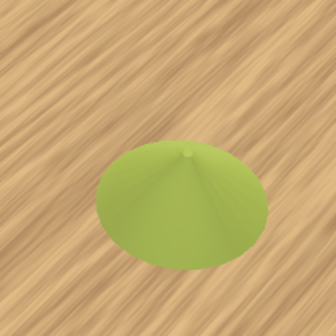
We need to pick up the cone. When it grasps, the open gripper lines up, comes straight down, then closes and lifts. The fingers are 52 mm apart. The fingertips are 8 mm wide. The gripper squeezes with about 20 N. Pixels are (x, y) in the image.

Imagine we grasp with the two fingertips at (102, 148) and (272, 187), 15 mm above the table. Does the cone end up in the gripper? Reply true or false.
false
